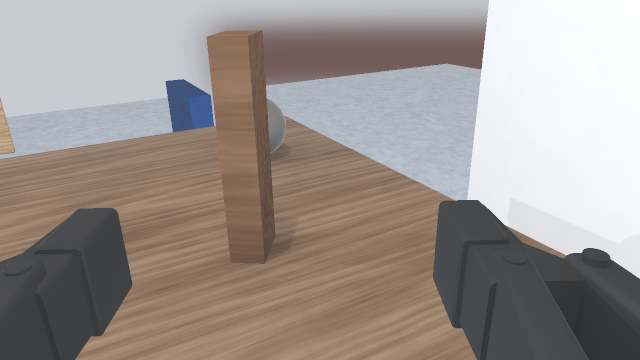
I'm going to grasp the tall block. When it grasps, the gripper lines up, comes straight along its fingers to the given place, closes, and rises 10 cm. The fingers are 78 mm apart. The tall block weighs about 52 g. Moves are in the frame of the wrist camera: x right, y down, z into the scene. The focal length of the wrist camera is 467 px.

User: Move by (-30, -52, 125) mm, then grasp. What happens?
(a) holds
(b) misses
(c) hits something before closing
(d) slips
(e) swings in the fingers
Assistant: a

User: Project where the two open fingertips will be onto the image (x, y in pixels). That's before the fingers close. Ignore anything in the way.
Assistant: (168, 113) and (318, 110)
